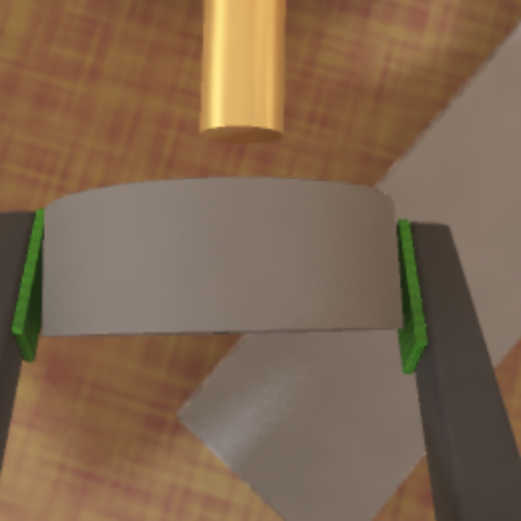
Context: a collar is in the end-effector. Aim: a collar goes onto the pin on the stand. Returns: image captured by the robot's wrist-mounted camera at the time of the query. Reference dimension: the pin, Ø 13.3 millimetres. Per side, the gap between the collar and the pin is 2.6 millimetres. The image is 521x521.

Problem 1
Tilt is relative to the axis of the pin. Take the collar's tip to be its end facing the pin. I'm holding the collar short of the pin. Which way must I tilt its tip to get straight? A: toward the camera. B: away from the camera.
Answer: A
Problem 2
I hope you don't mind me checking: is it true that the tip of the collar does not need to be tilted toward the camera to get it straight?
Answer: No
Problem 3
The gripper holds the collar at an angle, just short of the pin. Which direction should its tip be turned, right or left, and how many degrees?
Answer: Right, 3 degrees
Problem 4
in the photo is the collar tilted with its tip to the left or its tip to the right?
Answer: left
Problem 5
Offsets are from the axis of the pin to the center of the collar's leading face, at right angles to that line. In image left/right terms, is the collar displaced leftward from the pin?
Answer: Yes
